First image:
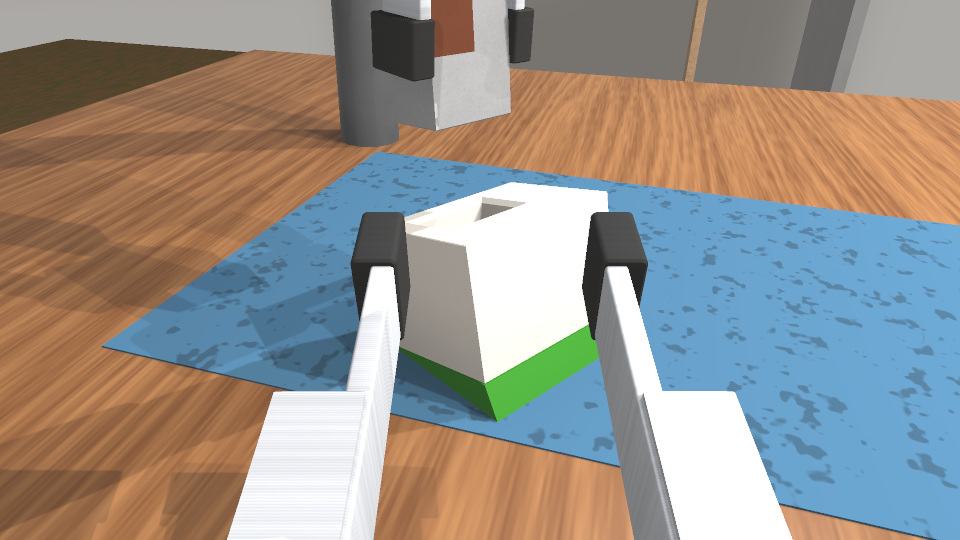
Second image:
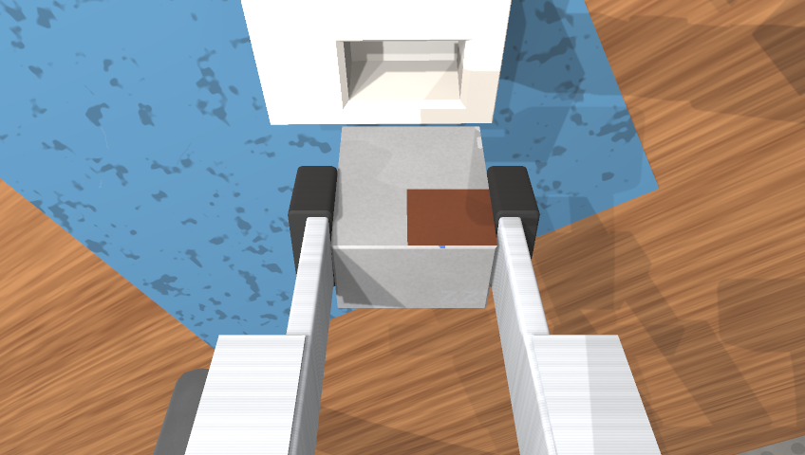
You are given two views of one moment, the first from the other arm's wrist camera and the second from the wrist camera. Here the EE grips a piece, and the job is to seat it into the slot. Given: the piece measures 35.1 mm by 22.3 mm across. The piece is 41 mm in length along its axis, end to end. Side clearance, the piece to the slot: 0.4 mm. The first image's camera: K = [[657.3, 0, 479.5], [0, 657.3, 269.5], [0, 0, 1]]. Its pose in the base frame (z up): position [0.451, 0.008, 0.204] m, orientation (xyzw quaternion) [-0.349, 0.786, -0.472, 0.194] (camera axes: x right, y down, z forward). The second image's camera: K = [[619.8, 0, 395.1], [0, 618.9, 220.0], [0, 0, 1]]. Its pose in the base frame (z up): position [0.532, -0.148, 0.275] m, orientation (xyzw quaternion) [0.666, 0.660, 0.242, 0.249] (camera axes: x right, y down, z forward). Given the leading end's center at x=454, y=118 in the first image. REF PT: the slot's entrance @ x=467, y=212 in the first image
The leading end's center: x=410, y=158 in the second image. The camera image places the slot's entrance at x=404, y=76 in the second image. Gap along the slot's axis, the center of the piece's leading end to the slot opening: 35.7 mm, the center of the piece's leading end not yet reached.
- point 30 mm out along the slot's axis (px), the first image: x=456, y=133
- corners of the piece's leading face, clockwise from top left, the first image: x=399, y=123, x=470, y=107, x=508, y=114, x=436, y=131
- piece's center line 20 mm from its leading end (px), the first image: x=451, y=61
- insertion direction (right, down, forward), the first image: [0.12, 0.94, 0.33]
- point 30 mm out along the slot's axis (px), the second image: x=404, y=148
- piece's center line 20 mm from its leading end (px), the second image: x=411, y=211
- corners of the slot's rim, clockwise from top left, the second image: x=342, y=45, x=466, y=45, x=460, y=104, x=348, y=104
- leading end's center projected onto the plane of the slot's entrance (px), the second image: x=408, y=71
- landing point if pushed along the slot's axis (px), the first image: x=467, y=213

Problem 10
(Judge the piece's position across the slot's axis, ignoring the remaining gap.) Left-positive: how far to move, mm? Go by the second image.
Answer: 1.4 mm

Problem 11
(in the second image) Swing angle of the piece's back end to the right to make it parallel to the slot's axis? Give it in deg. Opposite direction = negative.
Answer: 0

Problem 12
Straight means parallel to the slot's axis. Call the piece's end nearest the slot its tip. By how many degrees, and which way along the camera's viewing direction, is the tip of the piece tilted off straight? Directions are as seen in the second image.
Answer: 7° away from the camera

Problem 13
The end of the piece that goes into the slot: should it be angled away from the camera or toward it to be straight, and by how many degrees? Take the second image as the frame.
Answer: Toward the camera, 7°

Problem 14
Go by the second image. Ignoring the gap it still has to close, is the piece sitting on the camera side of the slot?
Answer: Yes

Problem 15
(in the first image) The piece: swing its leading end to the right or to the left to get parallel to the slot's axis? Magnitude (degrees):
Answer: 4° right

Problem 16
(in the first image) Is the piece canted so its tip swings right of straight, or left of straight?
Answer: Left

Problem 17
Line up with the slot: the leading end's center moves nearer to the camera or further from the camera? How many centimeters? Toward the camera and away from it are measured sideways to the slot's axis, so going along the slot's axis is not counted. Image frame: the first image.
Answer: 0.23 cm further

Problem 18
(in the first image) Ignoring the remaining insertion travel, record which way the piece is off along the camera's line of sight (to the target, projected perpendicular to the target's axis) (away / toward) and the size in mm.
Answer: Toward, 2.3 mm
